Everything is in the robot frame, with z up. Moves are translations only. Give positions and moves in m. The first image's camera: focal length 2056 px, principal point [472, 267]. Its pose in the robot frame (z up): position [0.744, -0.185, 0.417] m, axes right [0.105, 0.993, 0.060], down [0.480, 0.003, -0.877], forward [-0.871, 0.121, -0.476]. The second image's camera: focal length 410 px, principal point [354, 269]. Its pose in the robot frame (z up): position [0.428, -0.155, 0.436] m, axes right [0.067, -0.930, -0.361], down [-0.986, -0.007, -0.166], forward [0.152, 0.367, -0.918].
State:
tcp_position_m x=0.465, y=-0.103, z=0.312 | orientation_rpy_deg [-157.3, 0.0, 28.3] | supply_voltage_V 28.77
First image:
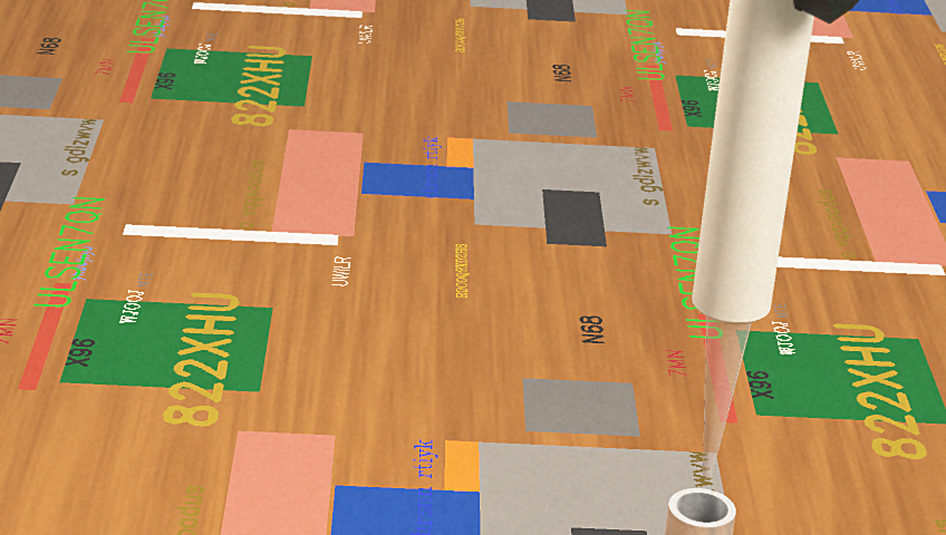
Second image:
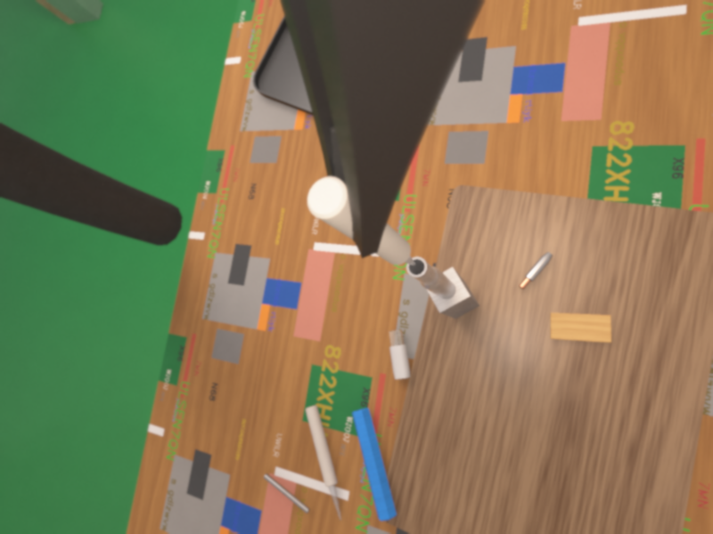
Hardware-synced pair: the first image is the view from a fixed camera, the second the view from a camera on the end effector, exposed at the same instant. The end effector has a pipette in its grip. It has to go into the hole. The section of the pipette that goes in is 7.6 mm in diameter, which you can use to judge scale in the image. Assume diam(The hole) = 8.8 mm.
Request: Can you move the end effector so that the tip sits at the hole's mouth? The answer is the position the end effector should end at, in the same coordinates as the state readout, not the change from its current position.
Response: x=0.465, y=-0.103, z=0.305
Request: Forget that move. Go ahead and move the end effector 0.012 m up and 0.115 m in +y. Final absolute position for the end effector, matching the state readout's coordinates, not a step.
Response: x=0.465, y=0.012, z=0.324
